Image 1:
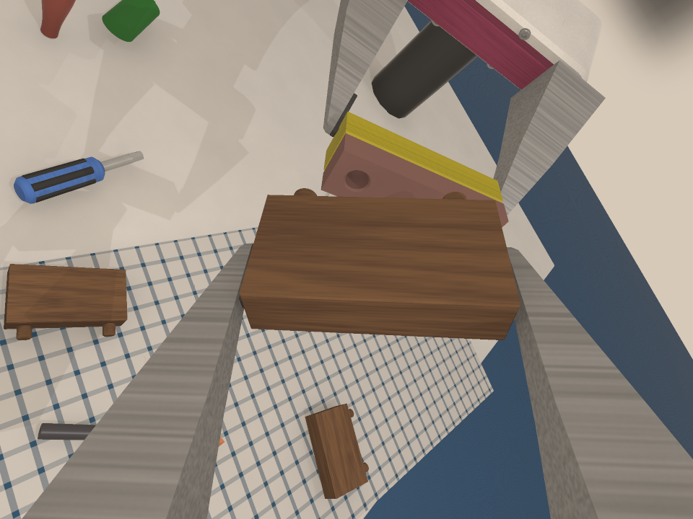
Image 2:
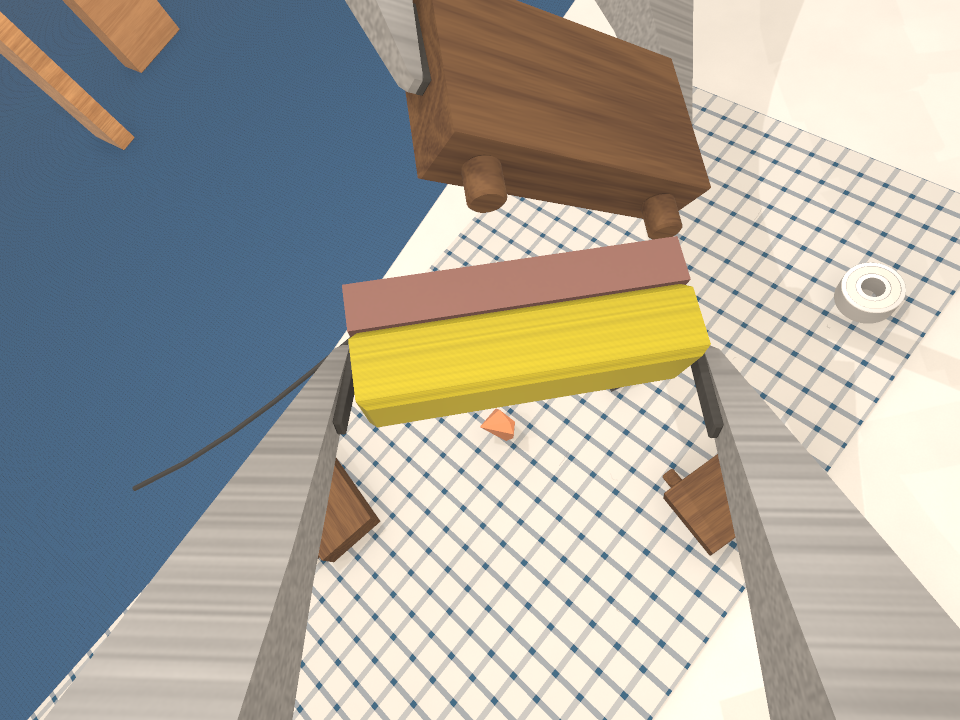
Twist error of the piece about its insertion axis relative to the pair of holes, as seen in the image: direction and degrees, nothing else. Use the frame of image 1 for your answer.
counterclockwise 27°
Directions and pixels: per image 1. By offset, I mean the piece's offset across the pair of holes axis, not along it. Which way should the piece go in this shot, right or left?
It should go right.
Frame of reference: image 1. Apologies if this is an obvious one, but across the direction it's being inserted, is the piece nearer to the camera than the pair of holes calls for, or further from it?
nearer
